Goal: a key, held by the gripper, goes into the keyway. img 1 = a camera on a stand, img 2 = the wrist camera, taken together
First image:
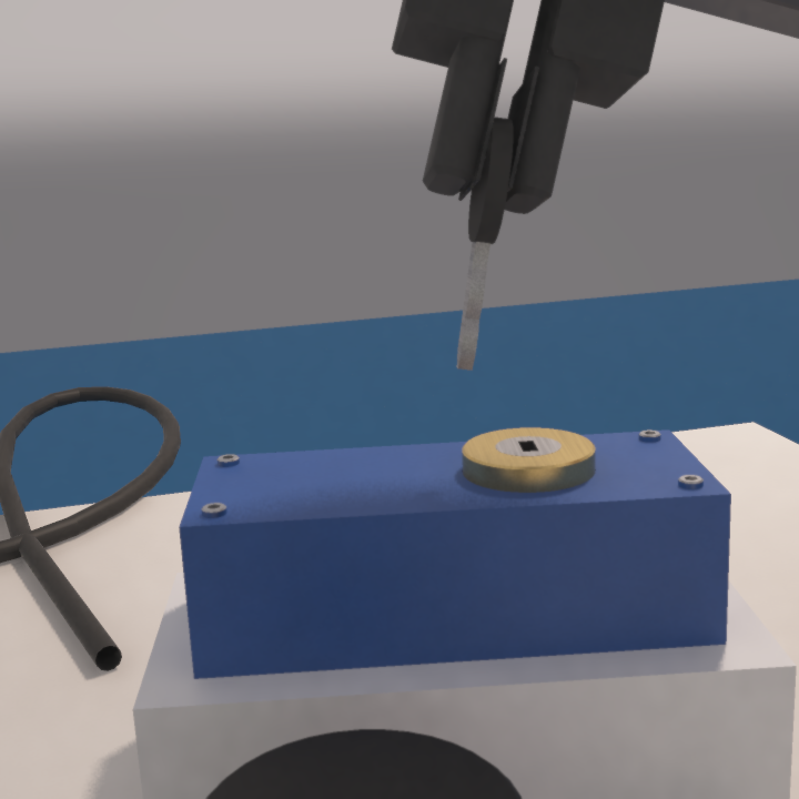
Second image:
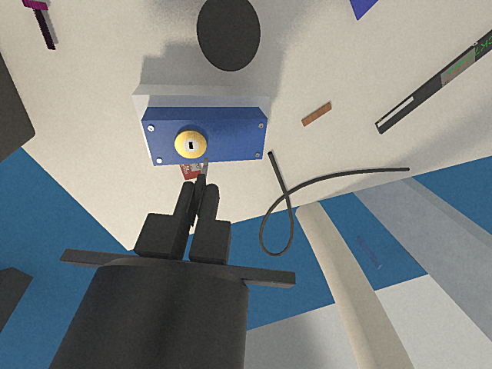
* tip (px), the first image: (464, 368)
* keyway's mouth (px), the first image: (528, 446)
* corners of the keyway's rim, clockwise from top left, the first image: (517, 441), (533, 440), (538, 451), (523, 452)
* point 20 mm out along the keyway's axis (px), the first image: (526, 341)
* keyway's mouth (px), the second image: (190, 145)
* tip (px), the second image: (206, 158)
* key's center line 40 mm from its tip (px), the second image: (200, 198)
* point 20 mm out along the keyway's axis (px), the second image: (191, 159)
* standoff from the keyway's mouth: 14.7 mm
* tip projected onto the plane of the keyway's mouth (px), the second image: (205, 149)
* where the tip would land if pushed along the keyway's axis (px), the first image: (466, 443)

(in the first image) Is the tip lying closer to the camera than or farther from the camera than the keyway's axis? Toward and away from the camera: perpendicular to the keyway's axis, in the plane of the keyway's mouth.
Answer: farther

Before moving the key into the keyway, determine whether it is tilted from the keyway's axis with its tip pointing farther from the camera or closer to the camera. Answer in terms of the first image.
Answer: closer

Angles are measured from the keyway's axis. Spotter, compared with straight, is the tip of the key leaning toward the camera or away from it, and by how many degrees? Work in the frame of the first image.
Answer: Toward the camera, 7°
